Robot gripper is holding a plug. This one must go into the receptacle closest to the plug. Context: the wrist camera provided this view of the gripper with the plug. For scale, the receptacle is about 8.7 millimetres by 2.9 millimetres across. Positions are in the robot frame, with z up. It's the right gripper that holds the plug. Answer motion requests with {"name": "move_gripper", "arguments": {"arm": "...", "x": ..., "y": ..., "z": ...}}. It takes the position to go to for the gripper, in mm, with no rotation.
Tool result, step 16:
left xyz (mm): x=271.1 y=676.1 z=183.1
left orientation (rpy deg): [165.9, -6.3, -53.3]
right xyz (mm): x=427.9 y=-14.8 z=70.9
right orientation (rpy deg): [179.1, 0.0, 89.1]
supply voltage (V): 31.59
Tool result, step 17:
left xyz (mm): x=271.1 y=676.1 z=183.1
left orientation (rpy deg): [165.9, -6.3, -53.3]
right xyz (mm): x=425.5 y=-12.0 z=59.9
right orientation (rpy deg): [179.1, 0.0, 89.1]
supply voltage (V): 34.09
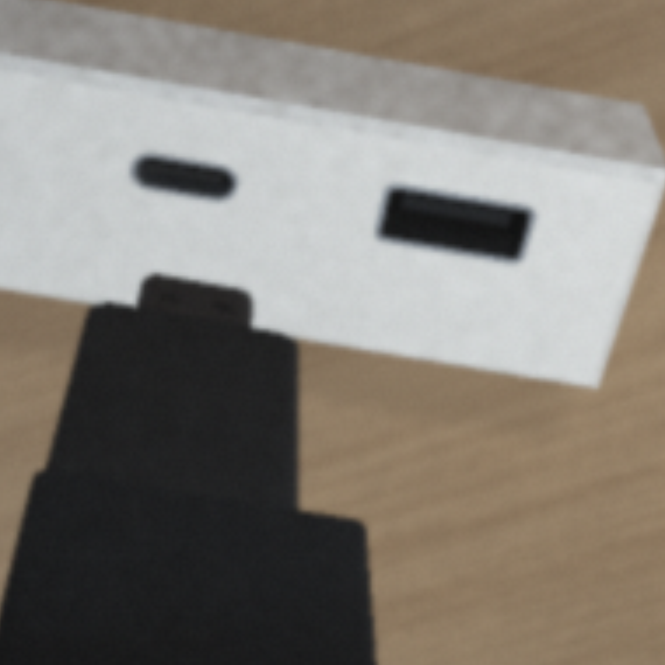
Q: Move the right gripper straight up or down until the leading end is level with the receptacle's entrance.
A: {"name": "move_gripper", "arguments": {"arm": "right", "x": 425.5, "y": -12.0, "z": 37.5}}
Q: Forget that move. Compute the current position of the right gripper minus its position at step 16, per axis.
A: x=-2.4 y=2.8 z=-11.0
